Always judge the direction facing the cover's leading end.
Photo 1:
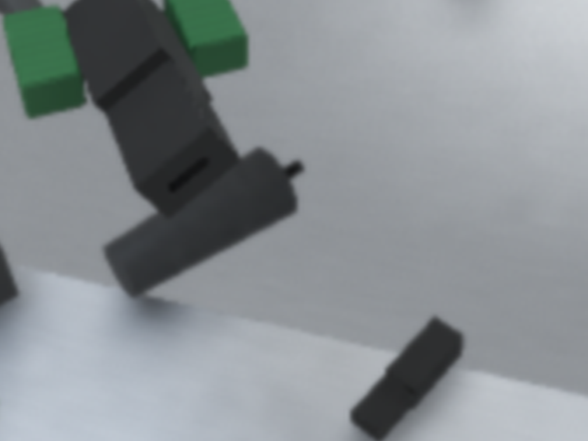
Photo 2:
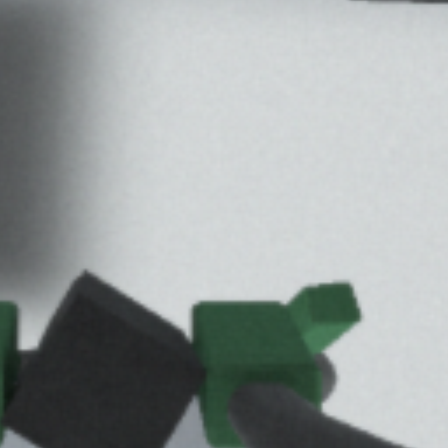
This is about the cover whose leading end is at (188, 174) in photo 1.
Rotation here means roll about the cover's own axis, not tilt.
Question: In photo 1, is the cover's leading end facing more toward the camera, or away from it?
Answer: toward
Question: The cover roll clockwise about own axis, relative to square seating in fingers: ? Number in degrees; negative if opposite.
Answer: -31
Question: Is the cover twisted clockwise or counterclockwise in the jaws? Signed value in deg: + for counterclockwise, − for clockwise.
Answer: 31
